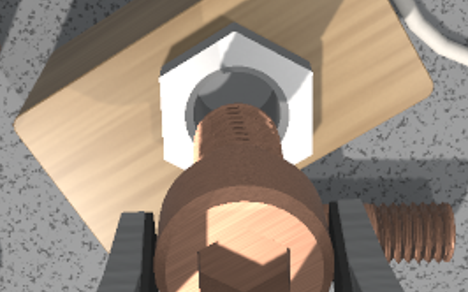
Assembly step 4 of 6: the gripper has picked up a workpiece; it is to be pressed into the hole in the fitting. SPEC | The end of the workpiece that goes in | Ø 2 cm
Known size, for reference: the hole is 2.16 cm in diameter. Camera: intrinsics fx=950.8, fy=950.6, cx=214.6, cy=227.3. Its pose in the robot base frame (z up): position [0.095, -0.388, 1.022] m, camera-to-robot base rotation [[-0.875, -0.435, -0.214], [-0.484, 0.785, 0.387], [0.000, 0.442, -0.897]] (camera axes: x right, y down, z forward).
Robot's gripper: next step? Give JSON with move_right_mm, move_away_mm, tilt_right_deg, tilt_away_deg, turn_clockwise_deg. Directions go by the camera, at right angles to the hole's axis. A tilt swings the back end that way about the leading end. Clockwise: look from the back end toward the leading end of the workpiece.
{"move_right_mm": 0.3, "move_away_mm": 0.0, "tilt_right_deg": 0, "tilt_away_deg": 0, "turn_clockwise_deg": 0}
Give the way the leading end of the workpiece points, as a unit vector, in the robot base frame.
[0.00, 0.00, -1.00]
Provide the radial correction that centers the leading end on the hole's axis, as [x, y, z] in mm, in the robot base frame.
[-0.3, -0.1, 0.0]
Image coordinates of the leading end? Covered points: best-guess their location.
(237, 142)
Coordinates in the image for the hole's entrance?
(237, 116)
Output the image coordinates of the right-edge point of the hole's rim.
(281, 114)
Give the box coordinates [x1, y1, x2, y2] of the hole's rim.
[193, 74, 280, 157]
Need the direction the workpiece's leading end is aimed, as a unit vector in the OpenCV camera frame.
[0.00, -0.44, 0.90]
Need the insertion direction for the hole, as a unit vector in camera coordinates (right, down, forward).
[0.00, -0.44, 0.90]
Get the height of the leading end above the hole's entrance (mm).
17.3 mm
